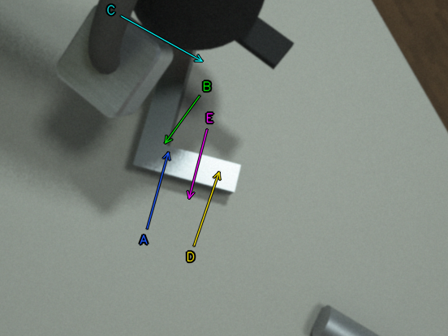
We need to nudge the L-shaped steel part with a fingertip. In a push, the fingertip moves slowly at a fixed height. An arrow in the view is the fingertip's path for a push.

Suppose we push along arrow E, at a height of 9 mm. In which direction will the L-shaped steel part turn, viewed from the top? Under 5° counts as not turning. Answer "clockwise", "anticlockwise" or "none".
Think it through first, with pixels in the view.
The push goes from [207, 129] to [189, 198].
In the view, it goes mostly down.
The center of mass is at [177, 123].
The push's line passes right of the center of mass.
Pushing down, right of the center of mass, turns it clockwise.
Answer: clockwise
